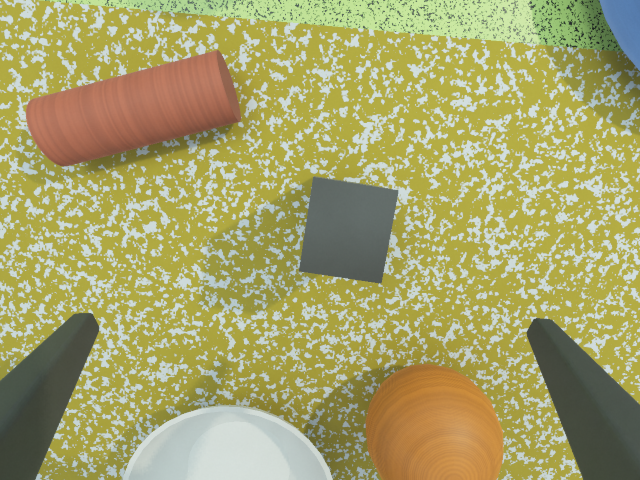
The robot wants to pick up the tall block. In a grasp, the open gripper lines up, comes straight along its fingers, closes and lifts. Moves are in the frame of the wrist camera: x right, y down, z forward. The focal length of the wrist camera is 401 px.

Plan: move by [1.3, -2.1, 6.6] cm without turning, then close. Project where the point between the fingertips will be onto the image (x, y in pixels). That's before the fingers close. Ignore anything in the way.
[346, 240]

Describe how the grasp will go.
It's held firmly, and lifts cleanly.
